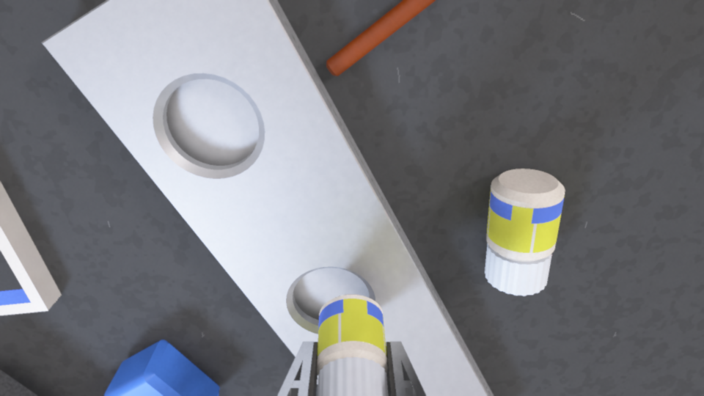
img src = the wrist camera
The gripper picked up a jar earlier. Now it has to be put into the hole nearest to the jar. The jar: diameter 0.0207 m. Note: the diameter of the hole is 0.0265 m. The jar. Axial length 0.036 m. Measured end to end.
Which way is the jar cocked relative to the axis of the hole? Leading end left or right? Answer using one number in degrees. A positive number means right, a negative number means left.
-1
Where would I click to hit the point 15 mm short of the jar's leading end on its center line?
[351, 350]
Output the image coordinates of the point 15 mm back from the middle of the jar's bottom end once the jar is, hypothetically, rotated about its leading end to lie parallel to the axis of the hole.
[351, 345]
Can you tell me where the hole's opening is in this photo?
[330, 302]
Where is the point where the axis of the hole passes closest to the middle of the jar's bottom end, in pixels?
[330, 314]
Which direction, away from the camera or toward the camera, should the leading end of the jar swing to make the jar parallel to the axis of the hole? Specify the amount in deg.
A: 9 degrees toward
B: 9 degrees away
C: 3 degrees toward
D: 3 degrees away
B
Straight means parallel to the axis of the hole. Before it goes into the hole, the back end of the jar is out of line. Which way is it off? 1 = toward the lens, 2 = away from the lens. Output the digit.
2
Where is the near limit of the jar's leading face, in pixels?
[351, 293]
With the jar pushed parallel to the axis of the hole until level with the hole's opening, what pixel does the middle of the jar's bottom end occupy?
[350, 299]
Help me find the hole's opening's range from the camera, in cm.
15.9 cm
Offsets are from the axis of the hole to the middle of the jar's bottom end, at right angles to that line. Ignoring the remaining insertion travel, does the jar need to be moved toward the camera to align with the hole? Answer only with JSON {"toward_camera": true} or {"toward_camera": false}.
{"toward_camera": false}
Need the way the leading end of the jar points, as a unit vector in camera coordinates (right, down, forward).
[-0.02, -0.61, 0.79]
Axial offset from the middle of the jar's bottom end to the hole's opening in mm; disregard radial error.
5.5 mm
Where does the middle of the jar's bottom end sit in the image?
[351, 310]
